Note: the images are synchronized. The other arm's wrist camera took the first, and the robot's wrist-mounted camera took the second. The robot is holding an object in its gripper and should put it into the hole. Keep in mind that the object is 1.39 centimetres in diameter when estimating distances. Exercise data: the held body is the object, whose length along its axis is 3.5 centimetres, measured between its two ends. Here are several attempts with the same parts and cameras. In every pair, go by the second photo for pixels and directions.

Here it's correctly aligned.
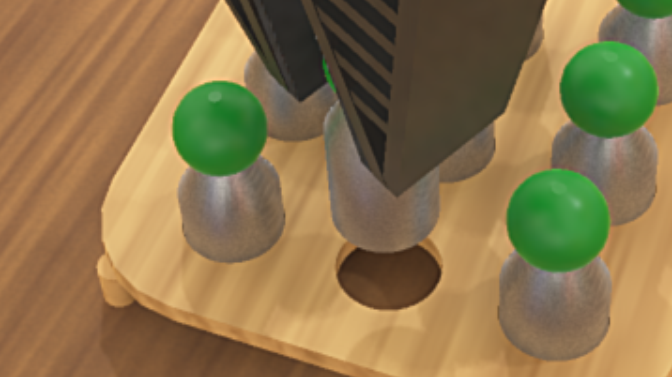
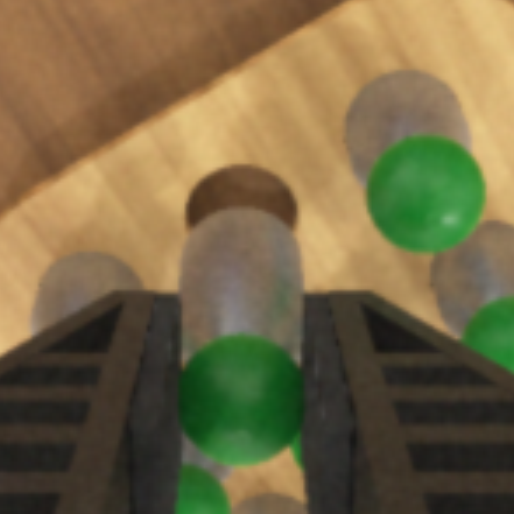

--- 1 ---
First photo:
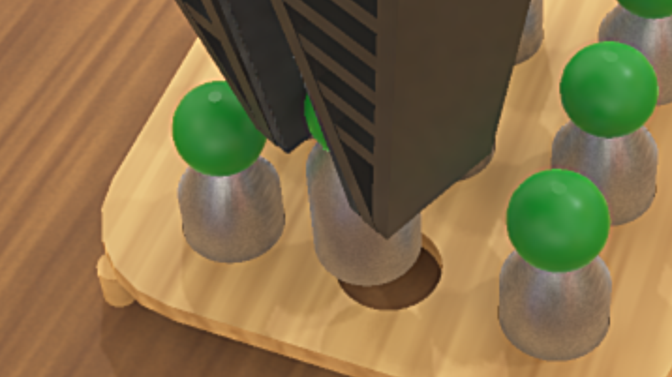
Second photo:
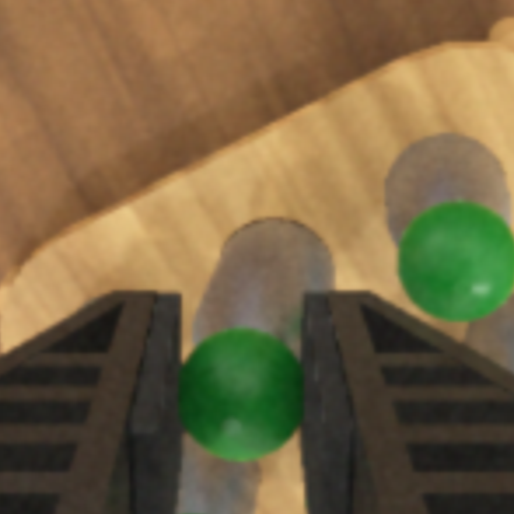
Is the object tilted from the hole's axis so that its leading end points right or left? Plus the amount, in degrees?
right, 3.6°
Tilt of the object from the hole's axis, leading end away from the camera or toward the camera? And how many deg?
away, 2.2°
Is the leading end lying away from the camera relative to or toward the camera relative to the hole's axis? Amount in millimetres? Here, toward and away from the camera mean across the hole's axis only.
toward, 2.8 mm
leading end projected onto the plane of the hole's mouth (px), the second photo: (280, 250)
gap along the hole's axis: 7.2 mm

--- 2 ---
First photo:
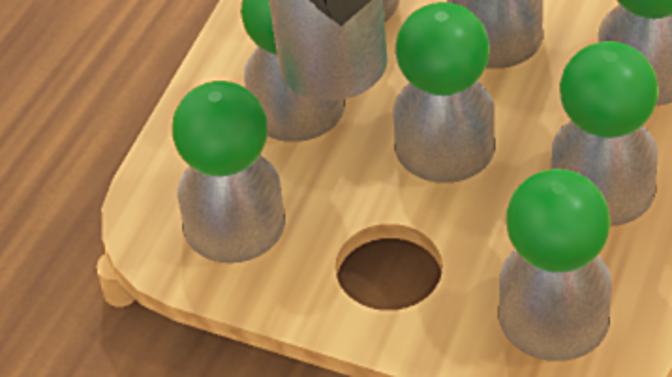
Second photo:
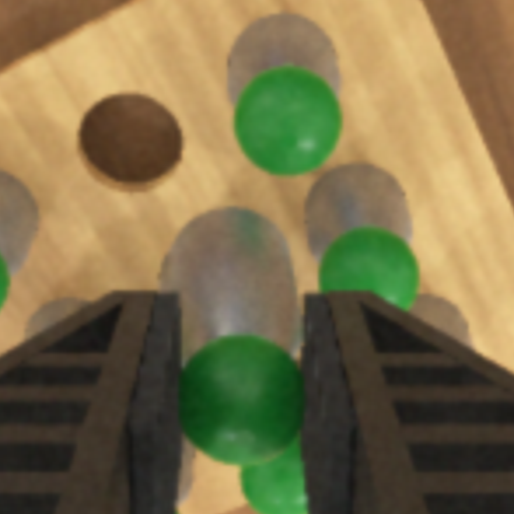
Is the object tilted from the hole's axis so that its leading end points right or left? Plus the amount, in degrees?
left, 2.7°
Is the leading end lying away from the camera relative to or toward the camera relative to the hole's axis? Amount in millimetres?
away, 2.2 mm
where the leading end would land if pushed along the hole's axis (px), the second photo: (231, 171)
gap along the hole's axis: 26.0 mm

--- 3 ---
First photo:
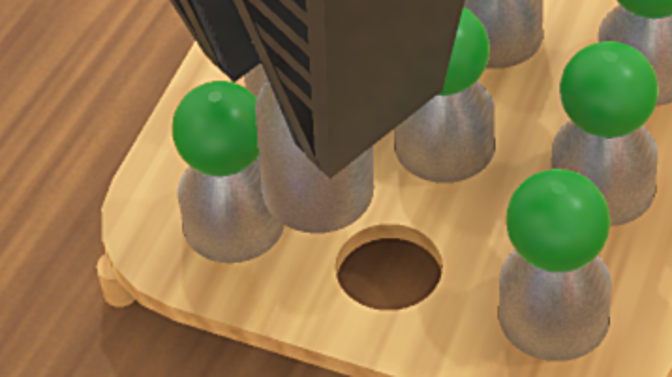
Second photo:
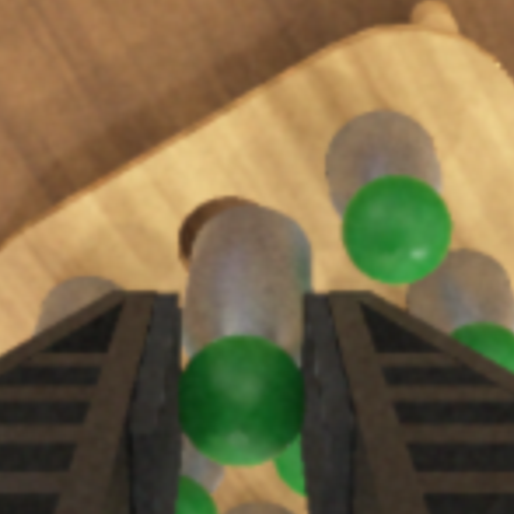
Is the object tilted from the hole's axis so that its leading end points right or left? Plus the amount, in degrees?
right, 2.0°
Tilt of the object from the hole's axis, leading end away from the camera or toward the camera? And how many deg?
toward, 0.8°
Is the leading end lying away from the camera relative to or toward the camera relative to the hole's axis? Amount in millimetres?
toward, 8.0 mm
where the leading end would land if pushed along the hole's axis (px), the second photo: (252, 190)
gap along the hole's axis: 19.2 mm

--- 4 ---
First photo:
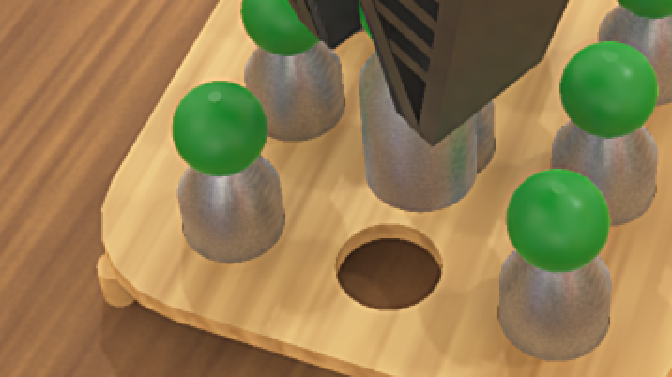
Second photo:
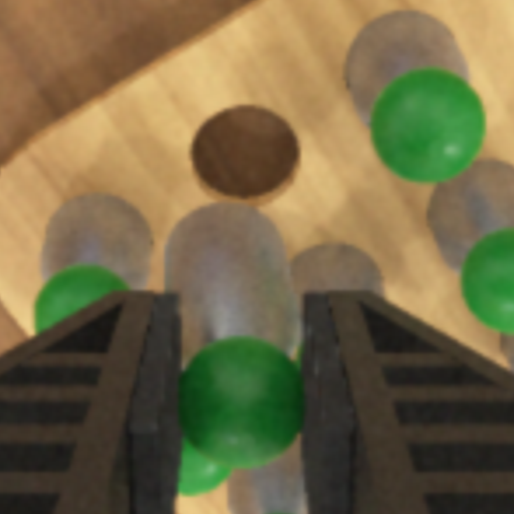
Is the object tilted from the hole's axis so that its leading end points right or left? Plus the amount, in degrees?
left, 2.5°
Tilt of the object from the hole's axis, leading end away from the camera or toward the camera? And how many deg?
toward, 1.6°
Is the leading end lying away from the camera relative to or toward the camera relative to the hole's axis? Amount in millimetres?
away, 3.6 mm
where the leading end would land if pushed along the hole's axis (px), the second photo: (222, 185)
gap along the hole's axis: 19.2 mm
